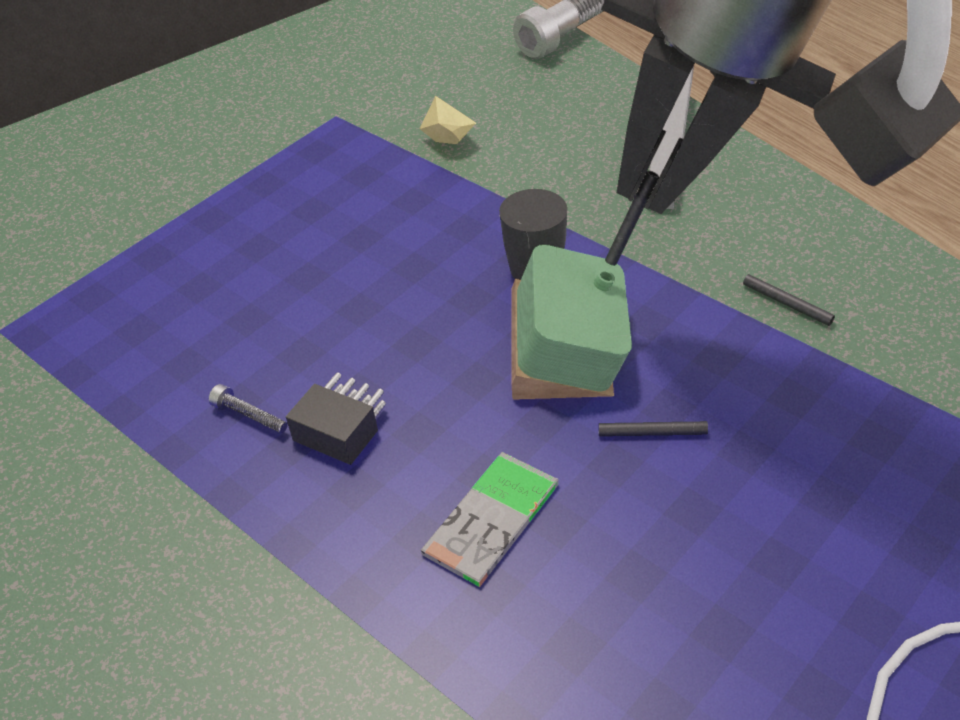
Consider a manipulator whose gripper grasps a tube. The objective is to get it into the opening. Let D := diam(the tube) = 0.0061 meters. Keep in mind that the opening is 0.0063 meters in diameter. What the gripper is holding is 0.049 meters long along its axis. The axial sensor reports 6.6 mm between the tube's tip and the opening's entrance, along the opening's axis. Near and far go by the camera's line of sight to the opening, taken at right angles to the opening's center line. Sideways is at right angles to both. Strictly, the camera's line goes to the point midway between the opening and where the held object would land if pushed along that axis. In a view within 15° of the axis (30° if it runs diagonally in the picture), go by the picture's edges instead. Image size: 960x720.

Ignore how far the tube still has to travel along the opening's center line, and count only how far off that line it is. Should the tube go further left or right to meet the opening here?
right

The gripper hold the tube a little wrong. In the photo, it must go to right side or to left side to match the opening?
Right side

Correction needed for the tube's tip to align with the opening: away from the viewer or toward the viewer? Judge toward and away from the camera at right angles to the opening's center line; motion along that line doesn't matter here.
Toward

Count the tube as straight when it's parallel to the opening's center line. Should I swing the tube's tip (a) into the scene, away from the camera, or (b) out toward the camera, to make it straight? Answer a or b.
a

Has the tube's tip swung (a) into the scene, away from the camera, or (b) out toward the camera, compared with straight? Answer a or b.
b
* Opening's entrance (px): [606, 276]
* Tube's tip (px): [610, 262]
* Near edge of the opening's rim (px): [604, 279]
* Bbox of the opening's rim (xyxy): [600, 271, 612, 280]
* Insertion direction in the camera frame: [-0.27, 0.66, 0.70]
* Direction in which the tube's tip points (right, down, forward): [-0.32, 0.77, 0.56]
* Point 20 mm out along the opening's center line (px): [621, 245]
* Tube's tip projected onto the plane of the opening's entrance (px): [605, 271]
